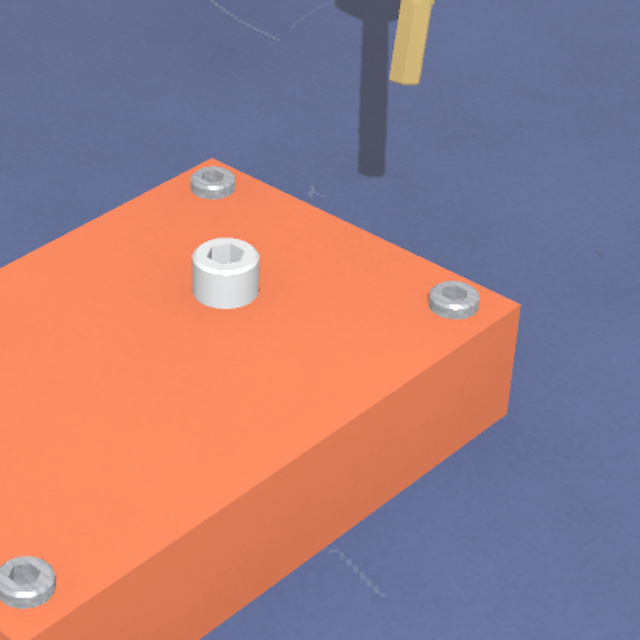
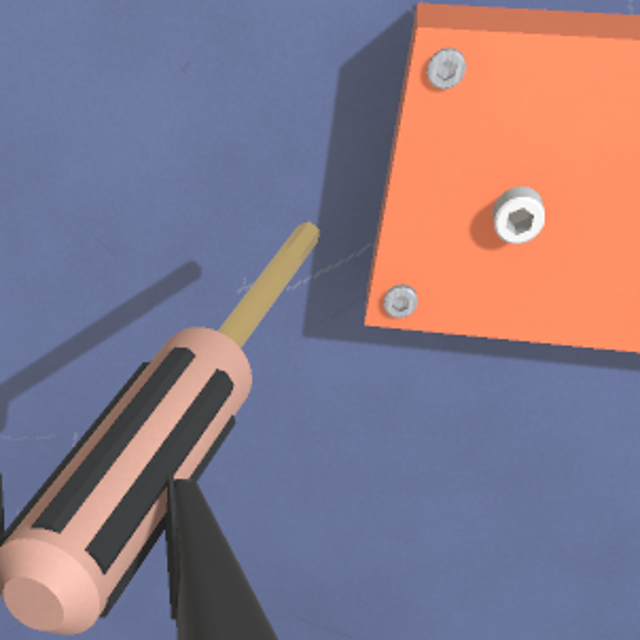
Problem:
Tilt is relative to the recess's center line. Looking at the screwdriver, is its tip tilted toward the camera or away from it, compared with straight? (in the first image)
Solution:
toward
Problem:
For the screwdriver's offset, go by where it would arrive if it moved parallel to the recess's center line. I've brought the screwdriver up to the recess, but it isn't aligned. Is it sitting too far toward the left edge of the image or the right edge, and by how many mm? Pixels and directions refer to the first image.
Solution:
The right edge, 20 mm
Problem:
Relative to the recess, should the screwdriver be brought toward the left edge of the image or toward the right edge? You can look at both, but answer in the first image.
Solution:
It should be brought toward the left edge.
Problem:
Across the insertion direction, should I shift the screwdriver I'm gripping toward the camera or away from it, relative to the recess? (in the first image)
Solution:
I should shift it toward the camera.
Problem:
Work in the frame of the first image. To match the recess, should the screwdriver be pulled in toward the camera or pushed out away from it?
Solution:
Pulled in
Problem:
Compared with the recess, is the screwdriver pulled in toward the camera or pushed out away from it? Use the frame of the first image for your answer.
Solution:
Pushed out
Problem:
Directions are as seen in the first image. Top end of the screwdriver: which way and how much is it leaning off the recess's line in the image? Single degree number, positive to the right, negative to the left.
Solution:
5.4°
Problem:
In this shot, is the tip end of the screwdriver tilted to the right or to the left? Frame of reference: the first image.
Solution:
It's tilted to the left.
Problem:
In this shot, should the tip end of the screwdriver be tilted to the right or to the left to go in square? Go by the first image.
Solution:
It should be tilted to the right.
